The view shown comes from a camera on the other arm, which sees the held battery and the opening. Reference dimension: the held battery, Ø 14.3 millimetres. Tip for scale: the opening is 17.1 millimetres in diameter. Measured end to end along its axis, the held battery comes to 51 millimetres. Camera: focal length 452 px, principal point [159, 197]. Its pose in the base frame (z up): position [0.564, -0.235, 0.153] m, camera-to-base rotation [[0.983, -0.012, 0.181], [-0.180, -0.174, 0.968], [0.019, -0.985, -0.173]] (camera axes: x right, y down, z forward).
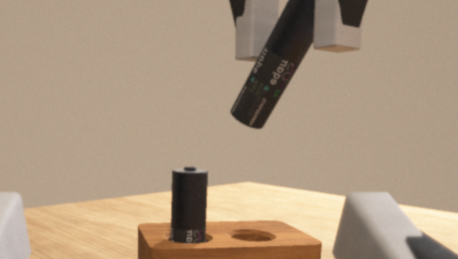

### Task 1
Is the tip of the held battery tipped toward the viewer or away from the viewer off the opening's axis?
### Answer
away

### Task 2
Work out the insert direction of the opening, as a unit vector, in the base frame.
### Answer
[0.00, 0.00, -1.00]

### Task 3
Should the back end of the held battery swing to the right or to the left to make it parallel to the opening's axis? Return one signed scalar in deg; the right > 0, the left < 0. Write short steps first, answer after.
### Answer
Tip at [246, 119]
30 mm back along its center line: [286, 47]
If it were straight, that would be at [250, 38]
The difference has a component of 35.7 px to the right
At about 2.81 px/mm, that's 35.7 / 2.81 = 12.7 mm
Its back end leans asin(12.7 / 30) = 25° that way, so its tip points to the left
Final answer: -25

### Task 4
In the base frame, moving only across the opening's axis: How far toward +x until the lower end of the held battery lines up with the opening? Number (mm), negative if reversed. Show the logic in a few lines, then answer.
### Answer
Move to the right ≈ 4.4 mm, along [0.93, -0.37, 0.00]
Move away from the viewer ≈ 5.7 mm, along [0.37, 0.93, 0.00]
x: 4.4 × 0.93 + 5.7 × 0.37 = 6.2 mm
Final answer: +6.2

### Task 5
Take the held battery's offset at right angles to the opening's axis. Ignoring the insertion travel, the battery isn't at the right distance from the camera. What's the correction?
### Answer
Move it farther from the camera.

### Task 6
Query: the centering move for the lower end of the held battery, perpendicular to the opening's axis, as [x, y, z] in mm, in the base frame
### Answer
[6.2, 3.7, 0.0]

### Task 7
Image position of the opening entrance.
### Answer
[251, 235]

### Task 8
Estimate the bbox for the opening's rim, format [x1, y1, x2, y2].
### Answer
[230, 230, 272, 240]

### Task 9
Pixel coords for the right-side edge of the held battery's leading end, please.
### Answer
[262, 126]

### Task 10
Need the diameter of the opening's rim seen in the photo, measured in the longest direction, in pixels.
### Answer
42

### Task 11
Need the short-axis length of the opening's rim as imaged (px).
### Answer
10

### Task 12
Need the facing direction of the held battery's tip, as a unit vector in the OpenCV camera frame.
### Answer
[-0.36, 0.75, 0.55]

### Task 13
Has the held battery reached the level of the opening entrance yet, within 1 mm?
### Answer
no

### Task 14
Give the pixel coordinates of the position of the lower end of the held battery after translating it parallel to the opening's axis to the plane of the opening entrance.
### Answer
[240, 237]
